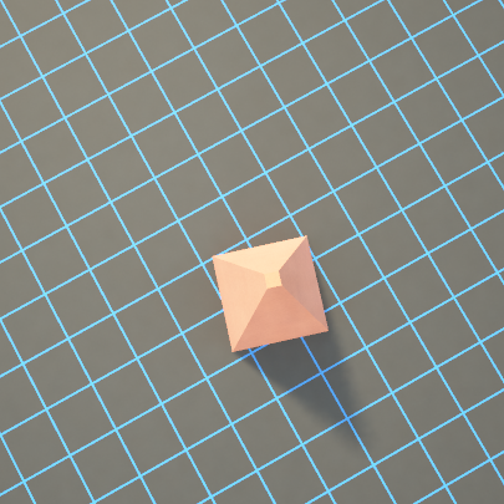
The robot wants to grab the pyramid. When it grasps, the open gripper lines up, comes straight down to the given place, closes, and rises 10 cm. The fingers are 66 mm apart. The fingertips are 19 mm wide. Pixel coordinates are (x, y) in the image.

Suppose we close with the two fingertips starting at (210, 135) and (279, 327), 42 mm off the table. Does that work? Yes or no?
Yes
